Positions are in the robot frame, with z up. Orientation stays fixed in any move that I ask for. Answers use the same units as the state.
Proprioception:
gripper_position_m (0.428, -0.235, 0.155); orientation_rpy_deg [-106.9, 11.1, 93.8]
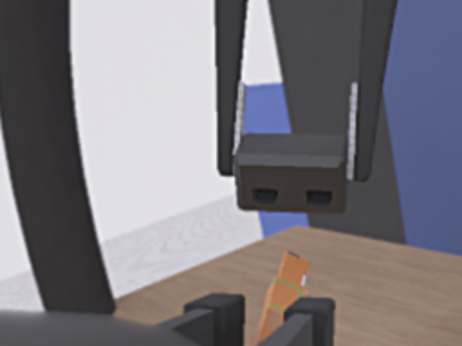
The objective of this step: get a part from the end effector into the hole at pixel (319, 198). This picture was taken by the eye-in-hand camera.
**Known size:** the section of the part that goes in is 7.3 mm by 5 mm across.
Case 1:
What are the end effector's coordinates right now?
(0.428, -0.235, 0.155)

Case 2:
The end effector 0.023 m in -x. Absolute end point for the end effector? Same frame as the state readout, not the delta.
(0.405, -0.235, 0.155)

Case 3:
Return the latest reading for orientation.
[-106.9, 11.1, 93.8]
